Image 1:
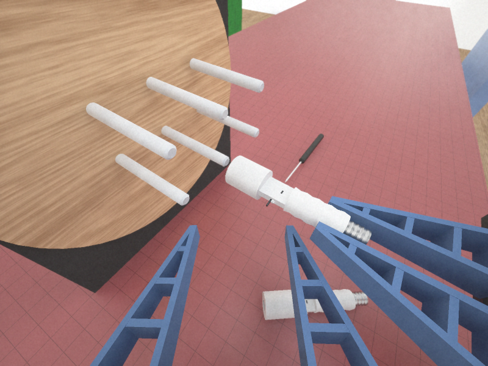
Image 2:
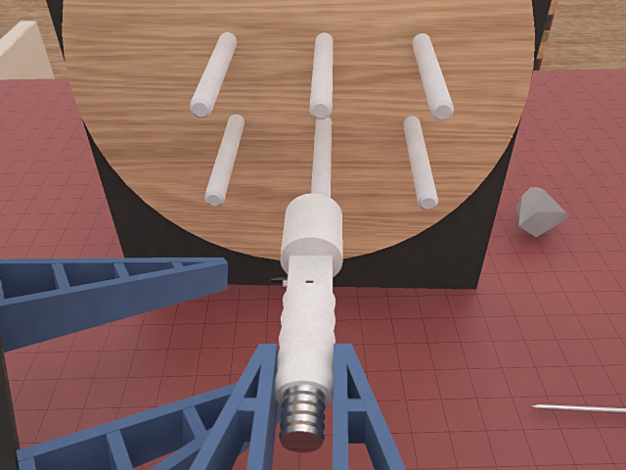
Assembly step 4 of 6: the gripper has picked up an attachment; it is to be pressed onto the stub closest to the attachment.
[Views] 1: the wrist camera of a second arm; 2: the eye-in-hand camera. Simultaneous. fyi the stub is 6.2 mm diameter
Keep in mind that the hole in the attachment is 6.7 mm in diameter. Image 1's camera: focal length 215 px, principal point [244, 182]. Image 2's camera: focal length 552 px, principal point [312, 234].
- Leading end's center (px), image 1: [234, 169]
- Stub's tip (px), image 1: [227, 162]
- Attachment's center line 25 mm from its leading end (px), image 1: [272, 190]
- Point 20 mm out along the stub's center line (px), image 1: [256, 177]
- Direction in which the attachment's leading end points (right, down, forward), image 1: [-0.83, -0.45, 0.33]
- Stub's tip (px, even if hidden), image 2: [320, 202]
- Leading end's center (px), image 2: [313, 215]
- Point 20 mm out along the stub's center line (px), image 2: [318, 244]
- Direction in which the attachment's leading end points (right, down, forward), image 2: [0.04, -0.65, 0.76]
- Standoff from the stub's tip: 6.3 mm
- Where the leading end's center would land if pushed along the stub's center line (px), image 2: [314, 203]
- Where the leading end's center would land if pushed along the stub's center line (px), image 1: [225, 164]
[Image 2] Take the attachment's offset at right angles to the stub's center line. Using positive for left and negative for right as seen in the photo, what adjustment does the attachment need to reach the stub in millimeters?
-1.8 mm
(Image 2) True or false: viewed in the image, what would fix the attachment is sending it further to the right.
True
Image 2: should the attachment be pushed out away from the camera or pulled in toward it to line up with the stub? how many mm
pulled in toward the camera, 0.6 mm
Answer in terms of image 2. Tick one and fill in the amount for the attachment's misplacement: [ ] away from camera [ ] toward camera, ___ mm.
Away from camera, 0.6 mm
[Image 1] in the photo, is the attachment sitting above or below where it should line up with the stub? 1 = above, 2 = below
2
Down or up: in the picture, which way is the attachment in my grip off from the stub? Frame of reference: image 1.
down
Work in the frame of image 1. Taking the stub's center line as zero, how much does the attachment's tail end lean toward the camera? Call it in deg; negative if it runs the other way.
0
